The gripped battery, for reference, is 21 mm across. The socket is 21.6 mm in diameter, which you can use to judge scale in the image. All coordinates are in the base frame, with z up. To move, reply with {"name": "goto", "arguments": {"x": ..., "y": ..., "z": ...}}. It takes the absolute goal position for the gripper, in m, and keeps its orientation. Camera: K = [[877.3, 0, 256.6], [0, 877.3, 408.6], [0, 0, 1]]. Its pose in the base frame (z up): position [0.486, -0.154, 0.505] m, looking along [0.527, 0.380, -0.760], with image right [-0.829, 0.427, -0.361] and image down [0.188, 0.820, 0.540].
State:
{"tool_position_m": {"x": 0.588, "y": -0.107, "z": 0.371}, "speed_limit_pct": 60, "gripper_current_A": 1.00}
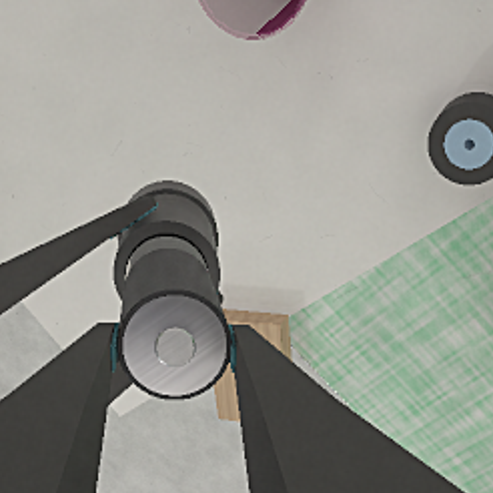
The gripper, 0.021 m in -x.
{"name": "goto", "arguments": {"x": 0.567, "y": -0.107, "z": 0.371}}
